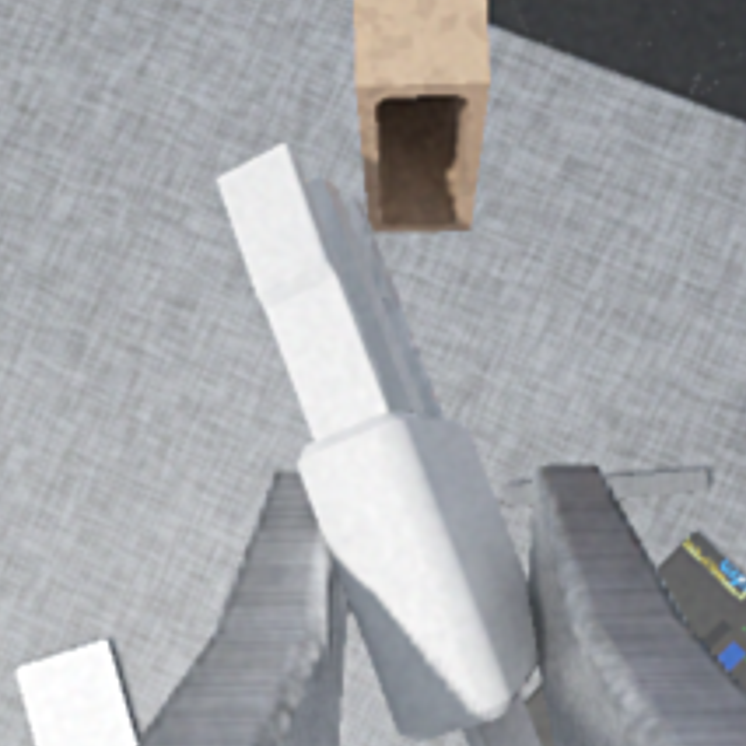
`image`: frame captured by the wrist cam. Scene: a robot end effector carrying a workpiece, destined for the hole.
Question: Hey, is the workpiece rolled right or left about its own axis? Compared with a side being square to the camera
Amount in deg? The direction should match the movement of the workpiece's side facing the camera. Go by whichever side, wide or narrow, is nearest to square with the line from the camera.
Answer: Left, 15.4 degrees

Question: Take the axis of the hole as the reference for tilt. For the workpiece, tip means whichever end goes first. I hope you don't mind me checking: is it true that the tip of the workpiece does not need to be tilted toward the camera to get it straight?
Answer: Yes

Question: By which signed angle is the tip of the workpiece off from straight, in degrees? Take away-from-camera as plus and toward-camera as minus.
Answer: -7.0°

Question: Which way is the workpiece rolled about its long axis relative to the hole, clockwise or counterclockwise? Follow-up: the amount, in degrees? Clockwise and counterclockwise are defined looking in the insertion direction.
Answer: Counterclockwise, 18.3 degrees

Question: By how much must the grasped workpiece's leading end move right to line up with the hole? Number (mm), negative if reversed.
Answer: 11.3

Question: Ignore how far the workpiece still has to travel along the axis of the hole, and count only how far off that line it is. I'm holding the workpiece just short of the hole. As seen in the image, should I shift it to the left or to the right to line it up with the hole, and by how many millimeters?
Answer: To the right, 11.3 mm

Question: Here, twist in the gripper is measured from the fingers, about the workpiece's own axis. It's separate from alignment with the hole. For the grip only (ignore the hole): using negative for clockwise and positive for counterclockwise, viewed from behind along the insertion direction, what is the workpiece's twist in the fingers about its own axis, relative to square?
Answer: 17.0°

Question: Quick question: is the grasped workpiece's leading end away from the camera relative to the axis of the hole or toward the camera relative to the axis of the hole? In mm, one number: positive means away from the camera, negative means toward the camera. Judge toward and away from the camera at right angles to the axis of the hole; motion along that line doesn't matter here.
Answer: -2.0

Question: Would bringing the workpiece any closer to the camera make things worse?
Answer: Yes

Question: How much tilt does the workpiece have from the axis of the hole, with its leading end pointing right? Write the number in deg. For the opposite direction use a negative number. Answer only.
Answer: -19.8

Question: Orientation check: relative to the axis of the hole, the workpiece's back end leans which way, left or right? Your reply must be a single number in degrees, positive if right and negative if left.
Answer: 19.8

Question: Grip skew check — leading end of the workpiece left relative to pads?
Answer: Yes
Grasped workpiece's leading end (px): (296, 192)
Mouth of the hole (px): (421, 168)
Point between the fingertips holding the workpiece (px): (436, 547)
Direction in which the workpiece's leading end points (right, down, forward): [-0.36, -0.93, 0.09]
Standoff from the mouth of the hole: 3.4 mm
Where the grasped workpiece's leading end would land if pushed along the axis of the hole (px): (296, 157)
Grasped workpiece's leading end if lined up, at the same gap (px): (422, 202)
